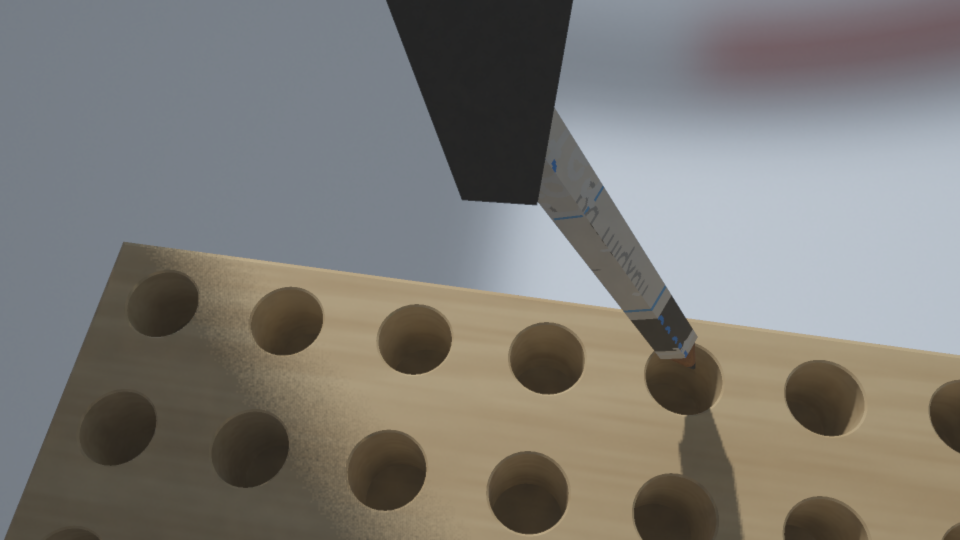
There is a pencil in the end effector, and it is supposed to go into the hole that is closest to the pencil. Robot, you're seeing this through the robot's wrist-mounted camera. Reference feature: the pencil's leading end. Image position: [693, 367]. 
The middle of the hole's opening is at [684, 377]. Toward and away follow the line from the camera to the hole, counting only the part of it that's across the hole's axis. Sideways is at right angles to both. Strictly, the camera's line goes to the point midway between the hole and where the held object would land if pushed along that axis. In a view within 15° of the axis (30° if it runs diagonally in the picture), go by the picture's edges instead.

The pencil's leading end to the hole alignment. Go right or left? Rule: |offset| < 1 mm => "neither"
neither
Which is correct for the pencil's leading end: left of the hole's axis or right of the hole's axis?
Right
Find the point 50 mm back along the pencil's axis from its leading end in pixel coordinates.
[633, 282]
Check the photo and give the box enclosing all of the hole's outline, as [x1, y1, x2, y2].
[645, 342, 722, 414]
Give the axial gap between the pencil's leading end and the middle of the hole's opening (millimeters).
0.3 mm
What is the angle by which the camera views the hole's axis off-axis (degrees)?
23°
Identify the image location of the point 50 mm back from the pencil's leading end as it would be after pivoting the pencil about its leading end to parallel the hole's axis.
[747, 262]
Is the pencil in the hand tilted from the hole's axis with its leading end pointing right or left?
Right
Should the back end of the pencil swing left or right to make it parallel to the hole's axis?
Right
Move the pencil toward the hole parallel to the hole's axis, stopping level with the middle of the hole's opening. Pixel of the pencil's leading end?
[693, 367]
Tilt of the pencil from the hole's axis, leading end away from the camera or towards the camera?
Away
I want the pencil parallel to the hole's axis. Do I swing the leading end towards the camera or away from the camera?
Towards
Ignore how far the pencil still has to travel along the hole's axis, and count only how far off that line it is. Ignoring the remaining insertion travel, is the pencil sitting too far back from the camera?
Yes.
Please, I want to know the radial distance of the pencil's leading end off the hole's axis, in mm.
3.2 mm
